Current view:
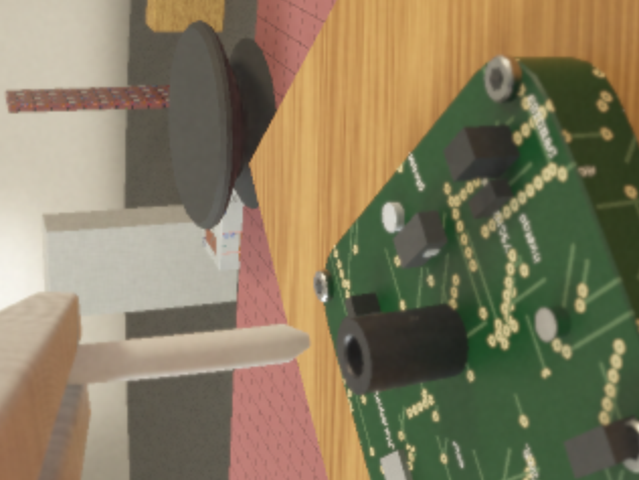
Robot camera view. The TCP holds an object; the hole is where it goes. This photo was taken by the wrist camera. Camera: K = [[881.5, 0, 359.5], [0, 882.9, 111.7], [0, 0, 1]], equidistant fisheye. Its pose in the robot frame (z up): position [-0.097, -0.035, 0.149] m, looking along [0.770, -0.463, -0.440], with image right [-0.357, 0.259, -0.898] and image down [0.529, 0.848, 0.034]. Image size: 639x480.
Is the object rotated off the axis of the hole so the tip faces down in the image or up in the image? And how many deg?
1° down
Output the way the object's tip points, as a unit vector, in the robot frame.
[-0.10, 0.05, -0.99]
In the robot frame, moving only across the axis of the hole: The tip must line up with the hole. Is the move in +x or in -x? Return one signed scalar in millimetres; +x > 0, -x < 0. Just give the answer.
2
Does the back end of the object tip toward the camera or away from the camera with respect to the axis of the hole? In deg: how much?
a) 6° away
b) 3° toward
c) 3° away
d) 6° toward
a
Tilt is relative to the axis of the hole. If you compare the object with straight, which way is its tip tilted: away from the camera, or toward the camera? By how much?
Toward the camera, 6 degrees
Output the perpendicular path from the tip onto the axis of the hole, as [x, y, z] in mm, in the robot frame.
[1.8, 3.0, 0.0]
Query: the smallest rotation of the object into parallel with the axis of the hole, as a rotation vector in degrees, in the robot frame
[-3, -6, 0]
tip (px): [308, 340]
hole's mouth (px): [353, 356]
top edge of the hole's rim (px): [350, 337]
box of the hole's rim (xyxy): [344, 337, 362, 376]
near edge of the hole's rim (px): [361, 355]
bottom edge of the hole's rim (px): [356, 376]
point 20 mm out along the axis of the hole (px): [221, 376]
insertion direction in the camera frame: [0.90, -0.03, 0.44]
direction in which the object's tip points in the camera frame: [0.94, -0.05, 0.34]
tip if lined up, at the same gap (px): [309, 364]
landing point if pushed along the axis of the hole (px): [352, 333]
